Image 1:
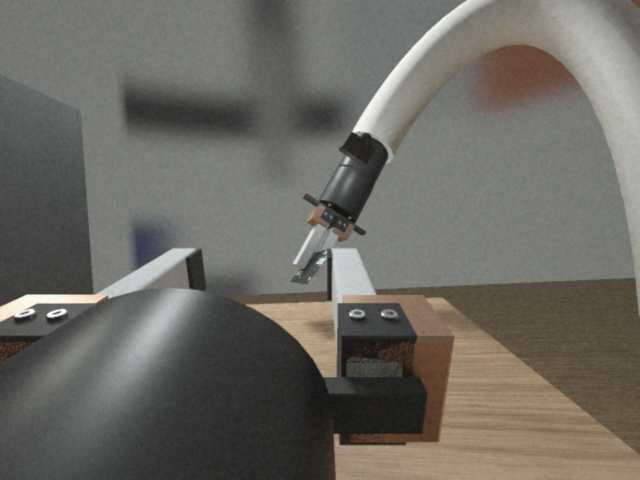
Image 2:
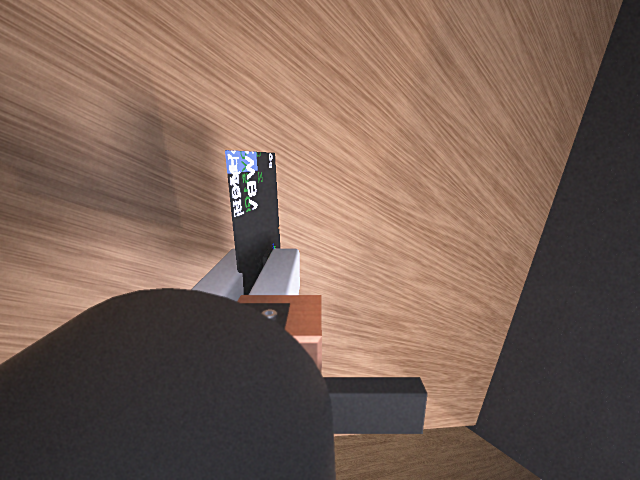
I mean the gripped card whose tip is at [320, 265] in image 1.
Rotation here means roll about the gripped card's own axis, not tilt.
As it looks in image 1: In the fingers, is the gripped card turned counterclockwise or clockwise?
clockwise
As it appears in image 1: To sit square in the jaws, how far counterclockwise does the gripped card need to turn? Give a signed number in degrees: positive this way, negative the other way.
9.9
